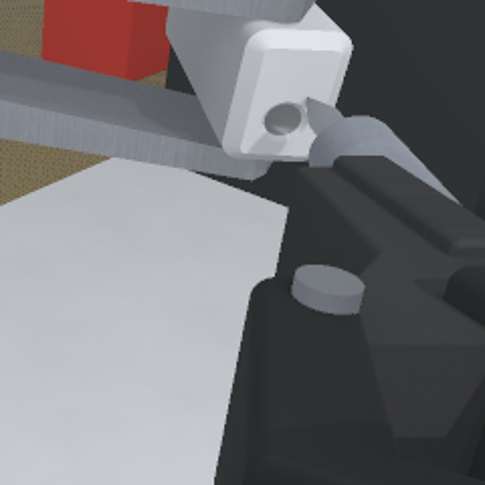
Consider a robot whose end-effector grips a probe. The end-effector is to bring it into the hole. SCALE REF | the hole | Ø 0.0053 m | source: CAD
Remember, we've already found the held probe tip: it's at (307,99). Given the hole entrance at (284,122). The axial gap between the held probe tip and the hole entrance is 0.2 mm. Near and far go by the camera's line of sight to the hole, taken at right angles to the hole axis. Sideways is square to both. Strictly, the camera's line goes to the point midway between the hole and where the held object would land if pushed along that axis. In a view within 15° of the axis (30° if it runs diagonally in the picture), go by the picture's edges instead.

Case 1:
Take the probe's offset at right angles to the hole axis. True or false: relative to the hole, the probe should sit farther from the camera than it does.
True

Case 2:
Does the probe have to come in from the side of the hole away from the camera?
No

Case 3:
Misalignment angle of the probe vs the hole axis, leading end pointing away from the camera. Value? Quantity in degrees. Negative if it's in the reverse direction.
-2
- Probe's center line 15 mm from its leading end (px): (349,150)
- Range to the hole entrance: 13.9 cm
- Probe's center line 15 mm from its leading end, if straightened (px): (345,148)
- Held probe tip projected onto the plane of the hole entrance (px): (307,98)
